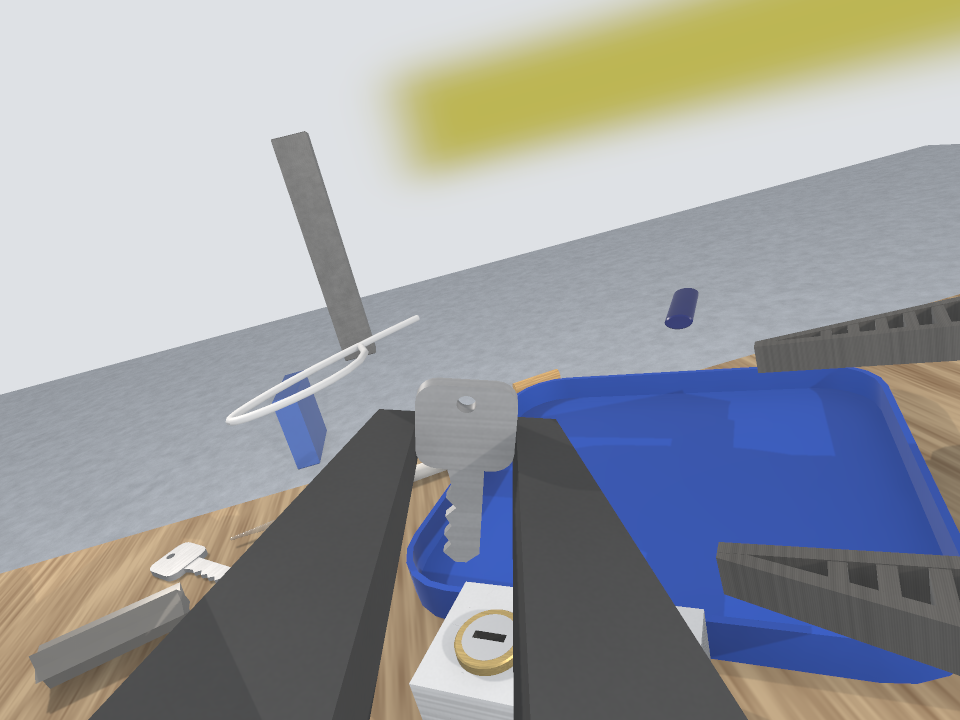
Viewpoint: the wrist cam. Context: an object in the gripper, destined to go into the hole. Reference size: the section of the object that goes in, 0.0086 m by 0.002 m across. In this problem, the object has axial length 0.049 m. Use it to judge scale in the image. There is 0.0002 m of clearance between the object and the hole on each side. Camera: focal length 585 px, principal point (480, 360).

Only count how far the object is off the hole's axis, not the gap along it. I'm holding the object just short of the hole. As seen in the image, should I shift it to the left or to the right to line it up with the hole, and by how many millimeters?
To the right, 1.1 mm
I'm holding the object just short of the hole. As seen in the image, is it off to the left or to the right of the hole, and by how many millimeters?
To the left, 1.1 mm
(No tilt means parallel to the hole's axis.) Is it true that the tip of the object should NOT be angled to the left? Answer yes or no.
yes
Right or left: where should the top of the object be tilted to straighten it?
left
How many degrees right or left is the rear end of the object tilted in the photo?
13° right.
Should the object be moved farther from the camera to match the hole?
Yes
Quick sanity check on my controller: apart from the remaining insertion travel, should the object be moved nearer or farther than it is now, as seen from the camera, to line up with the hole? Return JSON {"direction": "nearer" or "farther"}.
{"direction": "farther"}
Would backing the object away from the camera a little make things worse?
No
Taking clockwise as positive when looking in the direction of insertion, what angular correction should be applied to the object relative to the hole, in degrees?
20°
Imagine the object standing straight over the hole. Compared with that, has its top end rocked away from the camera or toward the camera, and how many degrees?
Toward the camera, 12 degrees.
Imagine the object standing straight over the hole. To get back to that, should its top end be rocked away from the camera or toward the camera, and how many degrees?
Away from the camera, 12 degrees.
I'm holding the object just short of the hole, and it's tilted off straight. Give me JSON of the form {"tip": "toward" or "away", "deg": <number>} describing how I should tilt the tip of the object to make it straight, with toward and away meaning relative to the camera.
{"tip": "toward", "deg": 12}
